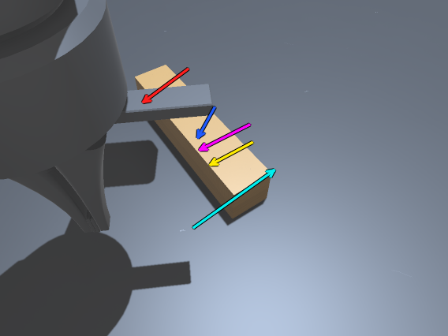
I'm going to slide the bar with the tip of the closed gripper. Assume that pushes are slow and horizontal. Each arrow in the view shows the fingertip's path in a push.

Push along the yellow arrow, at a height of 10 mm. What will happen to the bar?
It slides, and turns clockwise by about 20° (seen from above).
